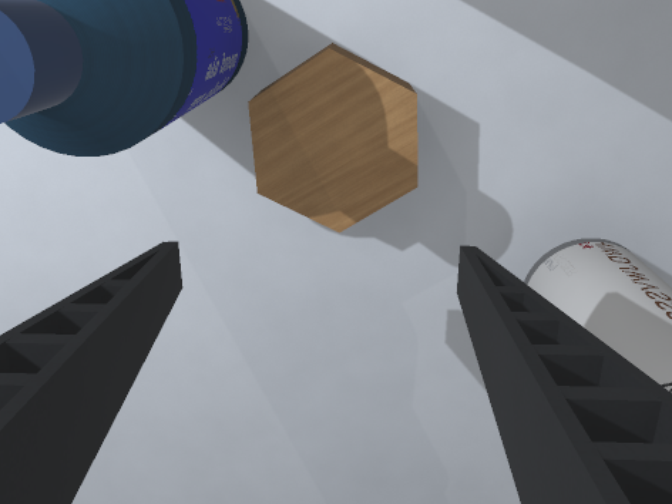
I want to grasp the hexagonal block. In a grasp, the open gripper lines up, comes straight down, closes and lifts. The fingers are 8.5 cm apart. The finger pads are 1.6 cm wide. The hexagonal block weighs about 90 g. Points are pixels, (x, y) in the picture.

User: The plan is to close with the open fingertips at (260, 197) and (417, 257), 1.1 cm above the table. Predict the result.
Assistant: A finger catches its edge, and pushes it aside.
